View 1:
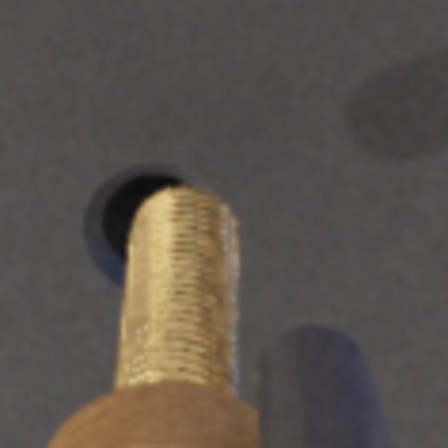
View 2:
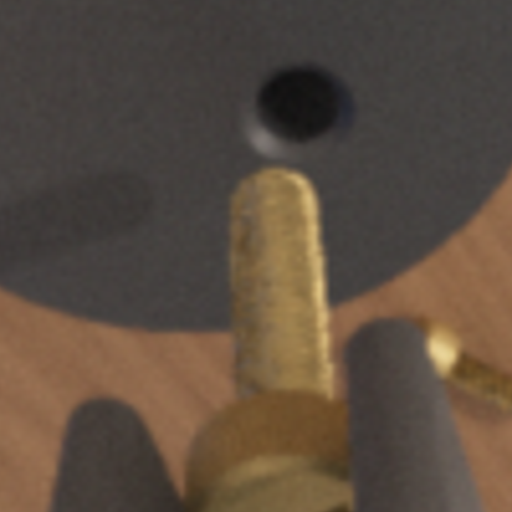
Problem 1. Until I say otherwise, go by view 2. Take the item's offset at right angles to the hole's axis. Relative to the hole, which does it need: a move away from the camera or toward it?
toward
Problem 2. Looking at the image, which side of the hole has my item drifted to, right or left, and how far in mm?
Left, 3 mm
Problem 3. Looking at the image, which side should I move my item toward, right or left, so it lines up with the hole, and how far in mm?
Right, 3 mm
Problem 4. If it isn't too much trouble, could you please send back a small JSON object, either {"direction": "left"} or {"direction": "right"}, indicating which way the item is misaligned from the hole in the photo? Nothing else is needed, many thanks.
{"direction": "left"}
